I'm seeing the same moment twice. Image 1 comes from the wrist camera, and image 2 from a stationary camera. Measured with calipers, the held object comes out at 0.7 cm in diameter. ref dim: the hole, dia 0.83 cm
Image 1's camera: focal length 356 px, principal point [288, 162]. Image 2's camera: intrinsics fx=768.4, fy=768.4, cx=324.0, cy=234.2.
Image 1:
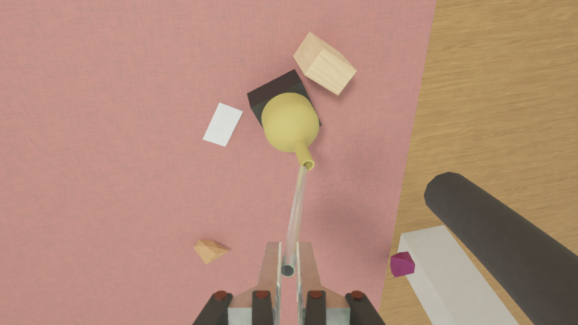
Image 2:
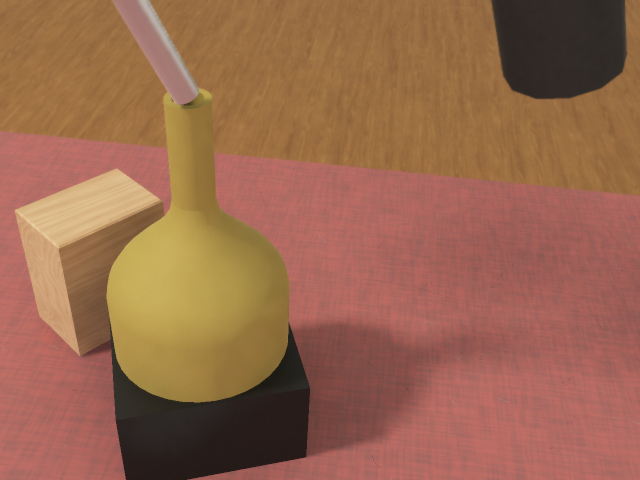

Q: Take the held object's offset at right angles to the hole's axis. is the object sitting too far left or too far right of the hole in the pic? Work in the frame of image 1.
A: too far left
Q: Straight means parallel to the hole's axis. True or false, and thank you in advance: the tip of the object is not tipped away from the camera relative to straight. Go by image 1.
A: False
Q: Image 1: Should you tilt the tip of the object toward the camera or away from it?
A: toward
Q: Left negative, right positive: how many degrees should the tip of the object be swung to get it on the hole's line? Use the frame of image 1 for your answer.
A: -10°
